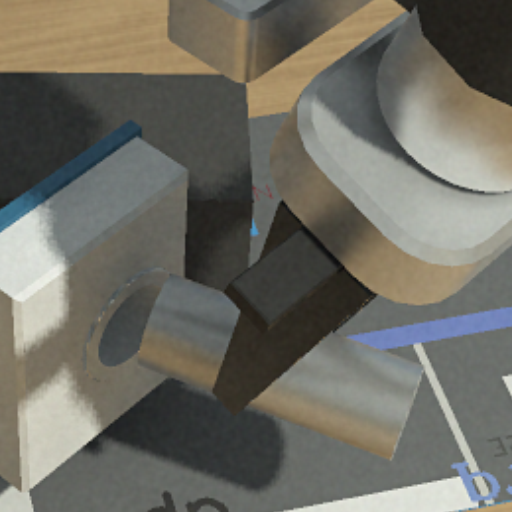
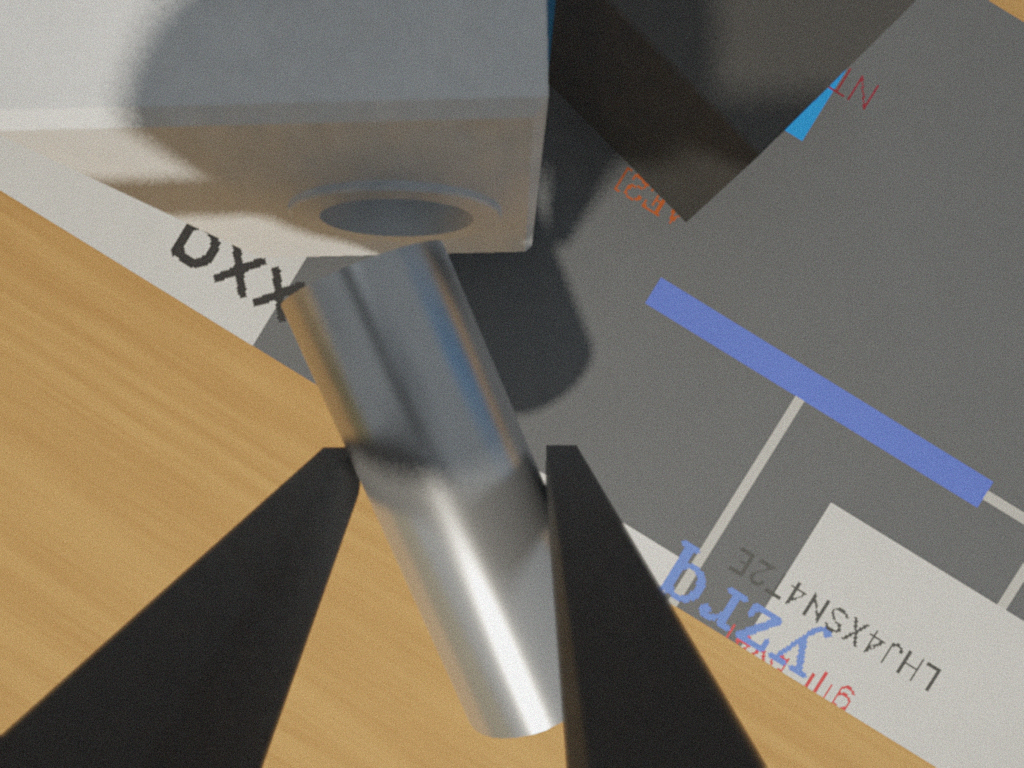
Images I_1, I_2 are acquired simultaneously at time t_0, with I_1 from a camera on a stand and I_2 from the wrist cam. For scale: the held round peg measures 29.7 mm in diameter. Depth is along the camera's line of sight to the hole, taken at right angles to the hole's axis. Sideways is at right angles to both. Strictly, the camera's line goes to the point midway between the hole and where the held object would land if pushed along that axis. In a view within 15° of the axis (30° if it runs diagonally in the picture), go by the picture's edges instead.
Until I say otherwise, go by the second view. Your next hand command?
Swing the held round peg's back end 22 deg left, pivoting on its tip. Shift the held round peg 6 mm right and 15 mm to the far side. Then guide it straight in.
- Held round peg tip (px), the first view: [156, 319]
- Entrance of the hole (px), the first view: [131, 326]
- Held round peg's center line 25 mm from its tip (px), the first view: [233, 348]
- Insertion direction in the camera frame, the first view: [-0.74, -0.49, 0.47]
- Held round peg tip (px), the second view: [364, 275]
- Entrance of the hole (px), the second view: [398, 219]
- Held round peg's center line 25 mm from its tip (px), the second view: [421, 406]
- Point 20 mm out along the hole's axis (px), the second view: [400, 320]
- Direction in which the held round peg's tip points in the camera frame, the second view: [-0.39, -0.92, -0.09]
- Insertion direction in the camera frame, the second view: [-0.02, -1.00, -0.01]
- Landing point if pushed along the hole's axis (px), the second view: [362, 197]
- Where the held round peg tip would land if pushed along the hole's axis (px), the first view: [124, 297]
